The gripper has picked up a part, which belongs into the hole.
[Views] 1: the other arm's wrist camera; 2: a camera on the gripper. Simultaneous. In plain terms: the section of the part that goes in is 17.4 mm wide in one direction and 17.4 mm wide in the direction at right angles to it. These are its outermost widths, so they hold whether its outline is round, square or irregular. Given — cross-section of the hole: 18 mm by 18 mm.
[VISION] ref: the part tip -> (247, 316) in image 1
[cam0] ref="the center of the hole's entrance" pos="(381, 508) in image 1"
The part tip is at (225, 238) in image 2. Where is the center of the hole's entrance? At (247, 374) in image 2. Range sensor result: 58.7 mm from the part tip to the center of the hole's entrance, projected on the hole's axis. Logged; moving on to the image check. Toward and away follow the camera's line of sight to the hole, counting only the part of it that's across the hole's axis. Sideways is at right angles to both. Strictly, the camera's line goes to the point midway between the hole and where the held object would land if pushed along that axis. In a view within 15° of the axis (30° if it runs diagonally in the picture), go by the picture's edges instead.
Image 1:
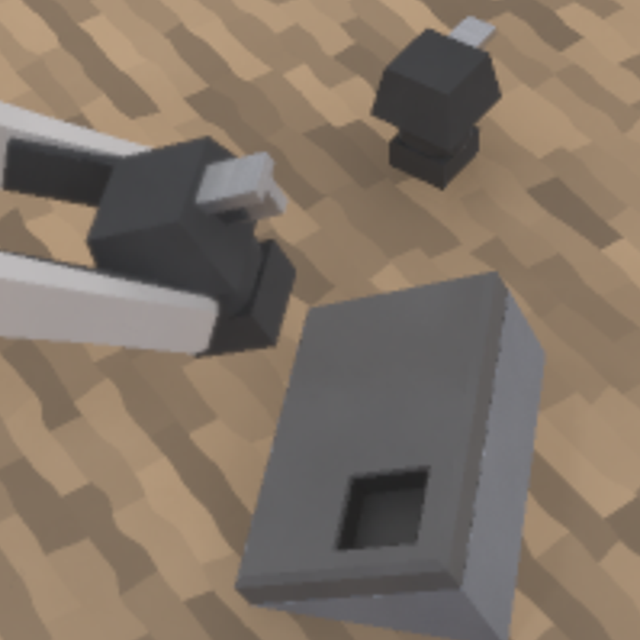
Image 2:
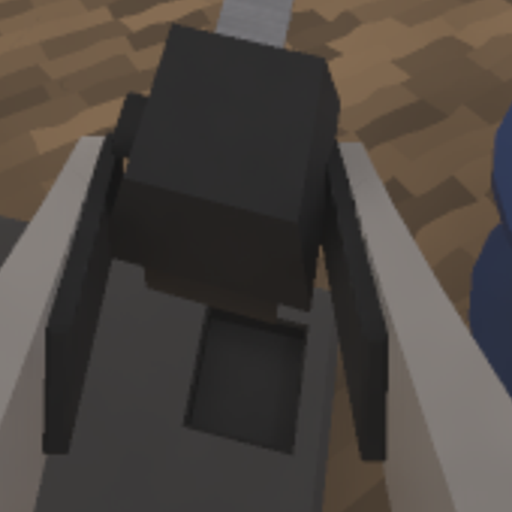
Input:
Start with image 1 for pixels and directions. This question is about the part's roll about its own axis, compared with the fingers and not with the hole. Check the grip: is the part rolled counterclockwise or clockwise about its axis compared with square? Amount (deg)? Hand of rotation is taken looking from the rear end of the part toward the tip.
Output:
13° clockwise
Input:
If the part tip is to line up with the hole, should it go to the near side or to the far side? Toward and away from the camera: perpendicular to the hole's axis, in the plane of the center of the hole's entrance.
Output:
near side
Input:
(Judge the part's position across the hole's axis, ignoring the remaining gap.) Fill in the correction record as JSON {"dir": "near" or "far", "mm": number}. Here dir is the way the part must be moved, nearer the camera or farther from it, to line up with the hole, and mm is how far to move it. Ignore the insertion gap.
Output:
{"dir": "near", "mm": 2}
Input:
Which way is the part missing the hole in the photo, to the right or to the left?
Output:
It's missing it to the right.
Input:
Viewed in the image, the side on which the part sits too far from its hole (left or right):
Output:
Right
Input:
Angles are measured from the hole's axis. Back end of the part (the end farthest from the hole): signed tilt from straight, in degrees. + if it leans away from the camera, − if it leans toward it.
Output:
-2°
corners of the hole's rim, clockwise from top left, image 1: (351, 477), (427, 467), (414, 541), (335, 548)
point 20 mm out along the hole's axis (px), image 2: (247, 337)
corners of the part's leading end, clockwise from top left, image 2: (183, 163), (294, 192), (272, 321), (150, 287)
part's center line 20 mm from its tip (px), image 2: (227, 172)
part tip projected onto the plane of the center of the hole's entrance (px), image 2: (232, 368)
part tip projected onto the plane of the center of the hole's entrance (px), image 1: (385, 496)
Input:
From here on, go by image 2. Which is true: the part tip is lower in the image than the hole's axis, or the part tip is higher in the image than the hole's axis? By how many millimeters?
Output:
1 mm higher
